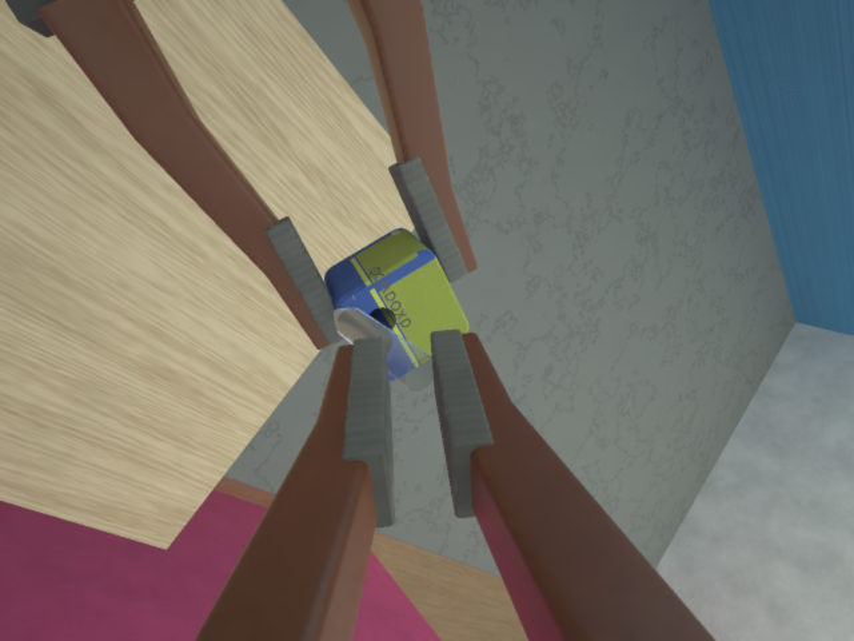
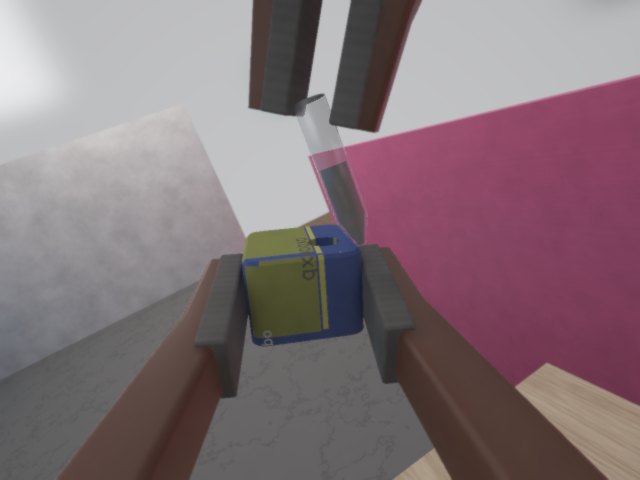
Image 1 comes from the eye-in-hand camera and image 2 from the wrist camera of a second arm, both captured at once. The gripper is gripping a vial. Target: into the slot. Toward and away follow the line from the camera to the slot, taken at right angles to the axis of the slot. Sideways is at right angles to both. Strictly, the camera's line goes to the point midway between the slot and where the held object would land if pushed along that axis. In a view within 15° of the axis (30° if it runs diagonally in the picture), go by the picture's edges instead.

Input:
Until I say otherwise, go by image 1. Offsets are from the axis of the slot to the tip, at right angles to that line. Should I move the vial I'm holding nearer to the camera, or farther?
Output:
I should move it farther.
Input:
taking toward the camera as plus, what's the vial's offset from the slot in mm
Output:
+9.3 mm
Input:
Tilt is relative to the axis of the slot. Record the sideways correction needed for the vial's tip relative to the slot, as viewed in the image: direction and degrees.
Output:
Right, 17°
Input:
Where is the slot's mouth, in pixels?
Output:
[380, 321]
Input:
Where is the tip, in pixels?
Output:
[336, 312]
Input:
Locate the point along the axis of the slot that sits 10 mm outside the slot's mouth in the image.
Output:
[390, 337]
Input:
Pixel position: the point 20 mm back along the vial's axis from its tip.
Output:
[374, 339]
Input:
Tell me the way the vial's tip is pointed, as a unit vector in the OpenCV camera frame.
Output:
[-0.60, -0.35, 0.72]
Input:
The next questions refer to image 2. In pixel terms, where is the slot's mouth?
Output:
[323, 241]
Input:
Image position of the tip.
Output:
[362, 246]
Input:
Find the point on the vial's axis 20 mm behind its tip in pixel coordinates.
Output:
[336, 176]
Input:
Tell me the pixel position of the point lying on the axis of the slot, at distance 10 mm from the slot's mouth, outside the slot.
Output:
[321, 208]
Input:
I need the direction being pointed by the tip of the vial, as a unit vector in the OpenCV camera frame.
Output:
[0.36, 0.92, 0.18]
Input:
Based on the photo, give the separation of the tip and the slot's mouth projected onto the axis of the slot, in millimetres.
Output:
0.5
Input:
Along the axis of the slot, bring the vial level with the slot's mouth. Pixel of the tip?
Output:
[362, 248]
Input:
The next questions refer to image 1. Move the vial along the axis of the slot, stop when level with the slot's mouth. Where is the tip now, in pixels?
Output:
[336, 312]
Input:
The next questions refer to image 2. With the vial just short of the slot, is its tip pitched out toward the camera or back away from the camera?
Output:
Out toward the camera
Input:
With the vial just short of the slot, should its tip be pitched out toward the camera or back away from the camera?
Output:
Back away from the camera
